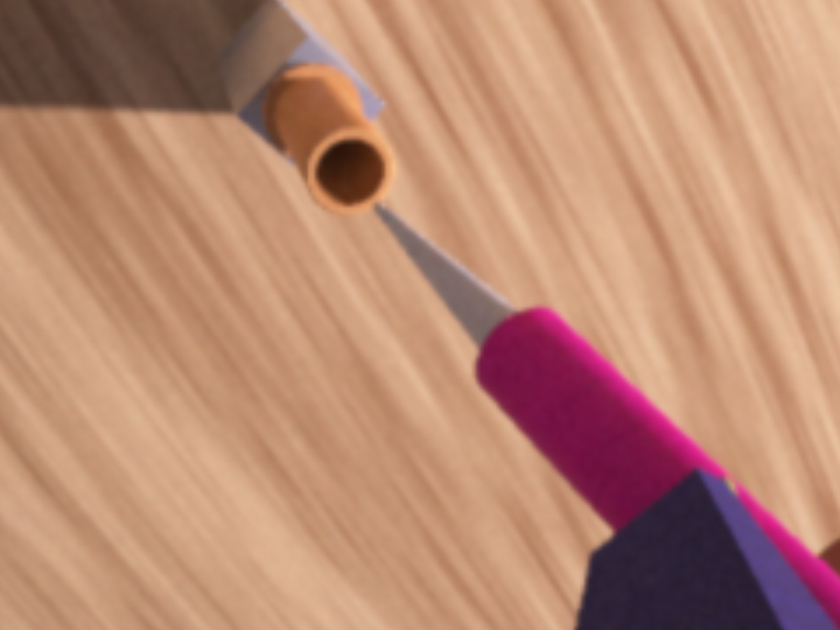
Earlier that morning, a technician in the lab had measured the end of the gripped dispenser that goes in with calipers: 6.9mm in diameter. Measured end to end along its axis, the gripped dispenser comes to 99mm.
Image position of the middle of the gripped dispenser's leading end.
(377, 206)

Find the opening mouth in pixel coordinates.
(350, 172)

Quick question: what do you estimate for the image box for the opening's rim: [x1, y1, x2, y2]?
[315, 137, 384, 205]

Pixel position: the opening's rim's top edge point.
(350, 137)

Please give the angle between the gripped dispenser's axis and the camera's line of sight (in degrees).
42

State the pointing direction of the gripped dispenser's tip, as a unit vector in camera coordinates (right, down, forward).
[-0.46, -0.43, 0.77]

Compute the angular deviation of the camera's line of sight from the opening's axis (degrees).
21

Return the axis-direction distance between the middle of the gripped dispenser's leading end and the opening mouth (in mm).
16.5

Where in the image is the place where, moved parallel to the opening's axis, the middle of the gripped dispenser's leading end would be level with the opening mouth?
(352, 168)

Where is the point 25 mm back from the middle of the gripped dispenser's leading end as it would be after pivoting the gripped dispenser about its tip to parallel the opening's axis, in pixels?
(426, 281)

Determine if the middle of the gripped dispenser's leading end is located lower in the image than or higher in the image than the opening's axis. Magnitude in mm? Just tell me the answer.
0.5 mm higher

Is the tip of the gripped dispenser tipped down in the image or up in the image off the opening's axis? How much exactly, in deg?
11 deg up

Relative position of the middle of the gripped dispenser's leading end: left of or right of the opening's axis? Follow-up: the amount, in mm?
0.3 mm right

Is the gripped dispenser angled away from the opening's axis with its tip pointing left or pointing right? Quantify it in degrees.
16 deg left
